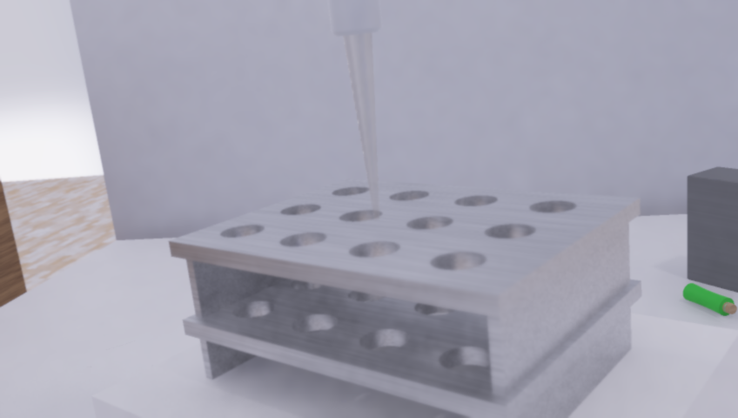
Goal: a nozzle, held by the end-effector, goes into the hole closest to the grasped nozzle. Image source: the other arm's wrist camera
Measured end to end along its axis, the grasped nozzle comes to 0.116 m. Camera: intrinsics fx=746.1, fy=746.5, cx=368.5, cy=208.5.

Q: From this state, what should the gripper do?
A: It's lined up and straight, so push it straight in.

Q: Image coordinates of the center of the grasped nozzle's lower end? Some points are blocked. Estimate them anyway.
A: (377, 219)

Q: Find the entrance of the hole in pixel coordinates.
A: (374, 249)

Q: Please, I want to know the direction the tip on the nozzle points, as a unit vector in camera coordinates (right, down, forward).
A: [0.10, 0.96, 0.24]

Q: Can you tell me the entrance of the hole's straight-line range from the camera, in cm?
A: 19.0 cm

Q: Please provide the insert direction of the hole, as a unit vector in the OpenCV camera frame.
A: [0.10, 0.96, 0.24]

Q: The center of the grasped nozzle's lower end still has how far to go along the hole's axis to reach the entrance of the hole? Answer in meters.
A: 0.008 m

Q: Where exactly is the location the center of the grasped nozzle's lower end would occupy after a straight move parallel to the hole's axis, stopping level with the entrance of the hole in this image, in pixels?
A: (380, 250)
